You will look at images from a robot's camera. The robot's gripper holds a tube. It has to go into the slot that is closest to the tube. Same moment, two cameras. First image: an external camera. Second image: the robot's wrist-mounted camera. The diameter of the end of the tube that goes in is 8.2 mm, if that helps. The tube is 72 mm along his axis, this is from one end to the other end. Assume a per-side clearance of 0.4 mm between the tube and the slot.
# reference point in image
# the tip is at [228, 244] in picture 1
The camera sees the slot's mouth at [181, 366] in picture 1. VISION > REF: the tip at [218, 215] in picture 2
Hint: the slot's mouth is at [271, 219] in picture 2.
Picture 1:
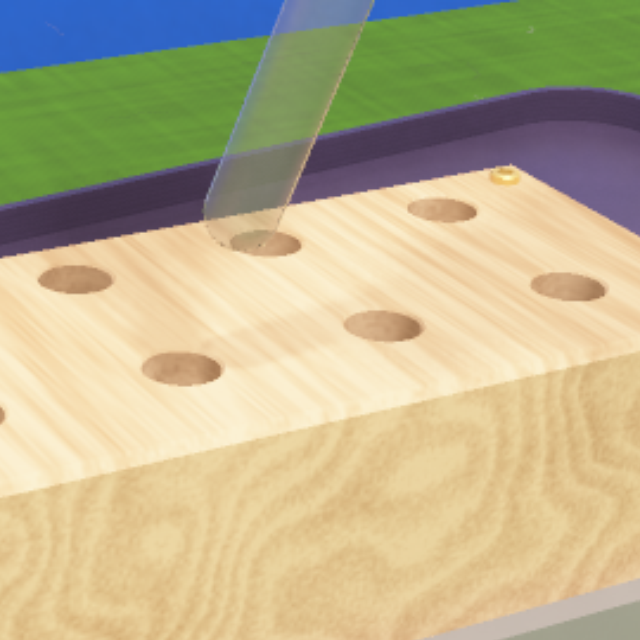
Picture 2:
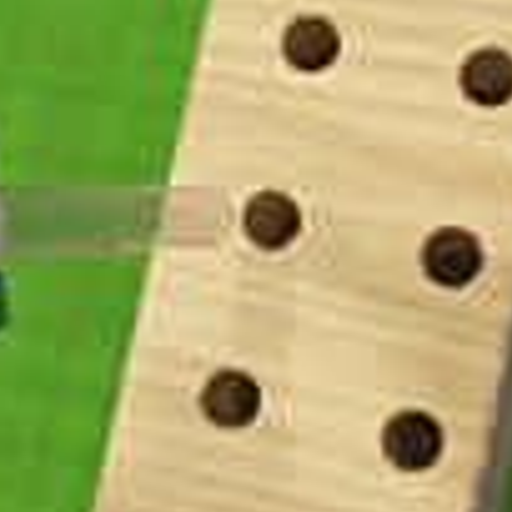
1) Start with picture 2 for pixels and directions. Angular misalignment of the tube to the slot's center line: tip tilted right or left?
right
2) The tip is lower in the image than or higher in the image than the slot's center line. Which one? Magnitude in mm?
1.4 mm lower
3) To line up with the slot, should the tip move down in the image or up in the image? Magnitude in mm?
1.4 mm up
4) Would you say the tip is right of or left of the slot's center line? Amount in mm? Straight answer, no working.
5.0 mm left
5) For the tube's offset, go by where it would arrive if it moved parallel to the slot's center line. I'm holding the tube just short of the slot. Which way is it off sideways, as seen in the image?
Left.
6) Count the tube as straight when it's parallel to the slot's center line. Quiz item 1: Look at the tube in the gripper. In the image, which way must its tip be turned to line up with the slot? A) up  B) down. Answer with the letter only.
B
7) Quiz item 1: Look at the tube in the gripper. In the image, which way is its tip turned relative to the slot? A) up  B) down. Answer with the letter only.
A
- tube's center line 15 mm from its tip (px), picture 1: [278, 123]
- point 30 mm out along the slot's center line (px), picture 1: [193, 107]
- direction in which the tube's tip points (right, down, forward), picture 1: [-0.30, 0.74, 0.61]
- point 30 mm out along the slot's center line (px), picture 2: [238, 189]
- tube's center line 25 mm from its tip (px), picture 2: [129, 218]
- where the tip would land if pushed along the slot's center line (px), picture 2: [237, 229]
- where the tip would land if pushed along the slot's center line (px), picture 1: [221, 378]
